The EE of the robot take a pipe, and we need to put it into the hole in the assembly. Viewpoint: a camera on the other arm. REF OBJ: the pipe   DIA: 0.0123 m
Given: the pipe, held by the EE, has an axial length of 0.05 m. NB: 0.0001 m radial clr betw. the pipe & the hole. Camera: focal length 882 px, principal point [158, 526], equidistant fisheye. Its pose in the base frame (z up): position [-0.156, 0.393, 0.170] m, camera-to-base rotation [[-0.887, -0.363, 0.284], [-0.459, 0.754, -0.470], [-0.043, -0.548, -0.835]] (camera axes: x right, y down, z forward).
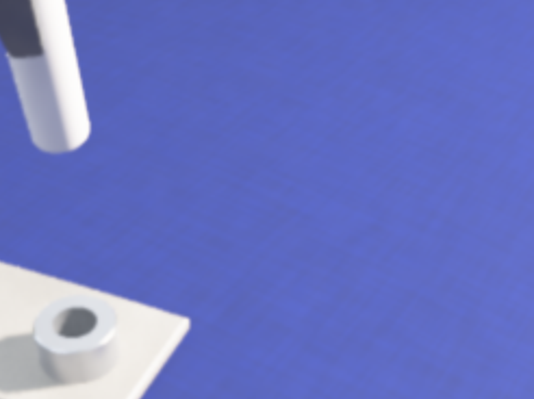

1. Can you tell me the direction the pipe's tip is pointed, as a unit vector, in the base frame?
[0.14, -0.31, -0.94]
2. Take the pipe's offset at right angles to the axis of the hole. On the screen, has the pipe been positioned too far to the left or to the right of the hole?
It has been positioned too far to the right.
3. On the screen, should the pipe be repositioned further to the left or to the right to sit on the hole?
It should be repositioned further to the left.
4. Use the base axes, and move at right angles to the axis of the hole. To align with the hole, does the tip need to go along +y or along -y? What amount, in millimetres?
3.2 mm -y
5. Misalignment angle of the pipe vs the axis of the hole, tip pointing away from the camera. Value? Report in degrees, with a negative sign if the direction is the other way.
20
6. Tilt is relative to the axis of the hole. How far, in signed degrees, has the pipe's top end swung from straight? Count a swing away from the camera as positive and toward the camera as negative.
-20°
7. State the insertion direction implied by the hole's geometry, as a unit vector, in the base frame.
[0.00, 0.00, -1.00]
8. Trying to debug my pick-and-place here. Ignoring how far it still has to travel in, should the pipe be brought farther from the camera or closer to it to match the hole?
Farther
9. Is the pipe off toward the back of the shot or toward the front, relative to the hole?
Toward the front
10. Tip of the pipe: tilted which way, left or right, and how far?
4° to the right
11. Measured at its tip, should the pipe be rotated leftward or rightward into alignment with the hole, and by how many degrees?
Leftward, 4°
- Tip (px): [59, 130]
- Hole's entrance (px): [74, 322]
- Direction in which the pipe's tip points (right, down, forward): [0.06, 0.23, 0.97]
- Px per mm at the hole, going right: 3.7
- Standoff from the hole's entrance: 63.3 mm
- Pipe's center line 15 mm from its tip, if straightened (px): [51, 70]
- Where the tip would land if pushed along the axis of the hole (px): [88, 336]
